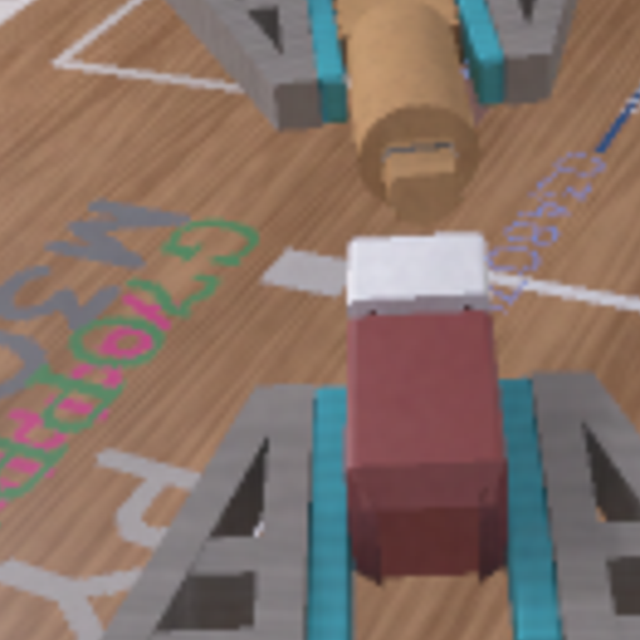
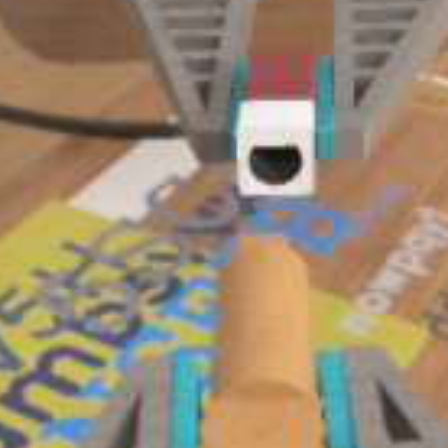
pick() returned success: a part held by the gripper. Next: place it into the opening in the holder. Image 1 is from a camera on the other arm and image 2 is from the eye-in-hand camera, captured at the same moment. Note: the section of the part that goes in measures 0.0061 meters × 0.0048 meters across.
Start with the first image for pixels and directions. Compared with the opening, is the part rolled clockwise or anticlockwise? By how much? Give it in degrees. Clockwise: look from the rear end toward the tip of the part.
clockwise, 1 degree

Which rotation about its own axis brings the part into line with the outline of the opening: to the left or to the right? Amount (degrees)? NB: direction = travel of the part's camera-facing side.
right, 1 degree

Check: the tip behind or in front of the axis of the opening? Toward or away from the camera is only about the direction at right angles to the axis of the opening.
behind

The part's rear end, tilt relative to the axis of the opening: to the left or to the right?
left

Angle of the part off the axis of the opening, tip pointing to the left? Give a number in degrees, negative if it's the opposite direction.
-3

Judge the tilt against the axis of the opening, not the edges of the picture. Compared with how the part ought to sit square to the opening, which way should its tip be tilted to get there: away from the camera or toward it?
Away from the camera

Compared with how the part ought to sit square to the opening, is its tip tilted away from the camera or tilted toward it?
Toward it
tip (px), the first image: (425, 193)
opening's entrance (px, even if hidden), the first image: (418, 291)
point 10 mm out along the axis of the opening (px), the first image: (414, 210)
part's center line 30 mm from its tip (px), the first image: (397, 32)
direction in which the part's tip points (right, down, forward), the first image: [0.04, 0.66, -0.75]
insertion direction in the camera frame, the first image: [-0.02, 0.70, -0.71]
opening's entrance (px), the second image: (275, 161)
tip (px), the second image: (261, 246)
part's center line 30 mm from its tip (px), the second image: (262, 444)
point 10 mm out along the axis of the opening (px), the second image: (271, 204)
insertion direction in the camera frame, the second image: [0.09, -0.70, 0.71]
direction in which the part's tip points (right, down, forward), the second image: [0.03, -0.74, 0.67]
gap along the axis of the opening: 15 mm
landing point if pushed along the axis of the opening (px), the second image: (268, 176)
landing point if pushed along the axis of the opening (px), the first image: (431, 314)

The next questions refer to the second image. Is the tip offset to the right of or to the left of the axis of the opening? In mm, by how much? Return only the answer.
left, 1 mm
